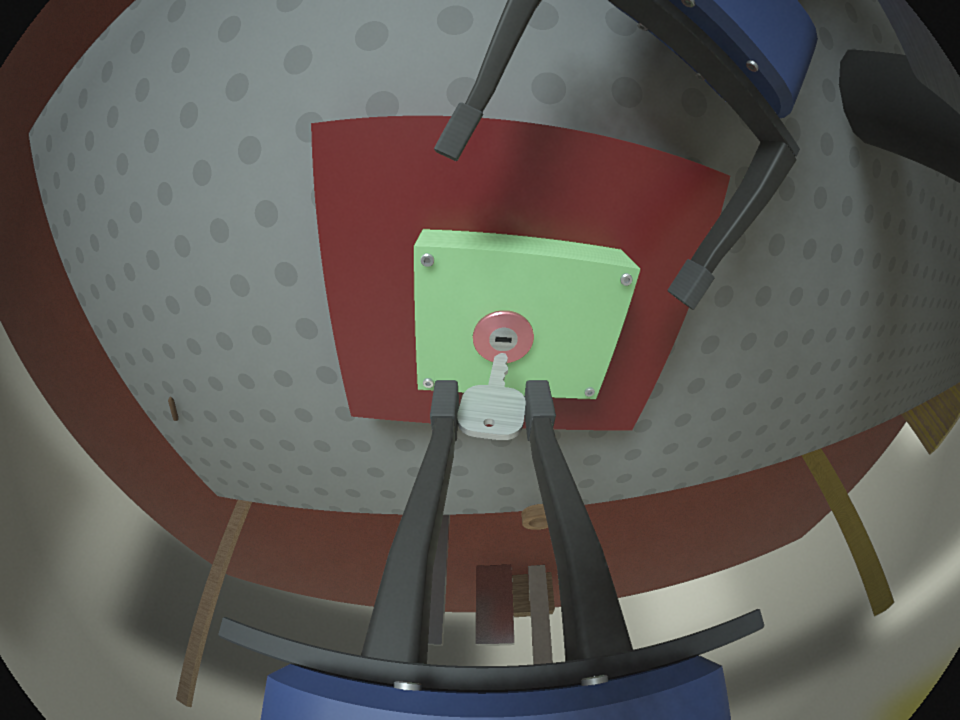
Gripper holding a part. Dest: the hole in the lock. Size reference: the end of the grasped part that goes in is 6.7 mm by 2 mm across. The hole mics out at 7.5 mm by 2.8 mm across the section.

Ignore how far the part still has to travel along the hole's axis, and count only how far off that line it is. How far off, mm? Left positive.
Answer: 0.8 mm
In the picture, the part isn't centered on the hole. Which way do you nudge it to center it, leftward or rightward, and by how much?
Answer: Rightward, 0.8 mm
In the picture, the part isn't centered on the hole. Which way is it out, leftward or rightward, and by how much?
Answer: Leftward, 0.8 mm
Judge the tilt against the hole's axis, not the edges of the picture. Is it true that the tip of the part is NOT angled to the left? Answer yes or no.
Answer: yes
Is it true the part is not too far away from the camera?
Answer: No
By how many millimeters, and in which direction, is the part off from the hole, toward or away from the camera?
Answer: 3.7 mm away from the camera
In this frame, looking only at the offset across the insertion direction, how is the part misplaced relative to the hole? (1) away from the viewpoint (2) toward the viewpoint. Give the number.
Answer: 1
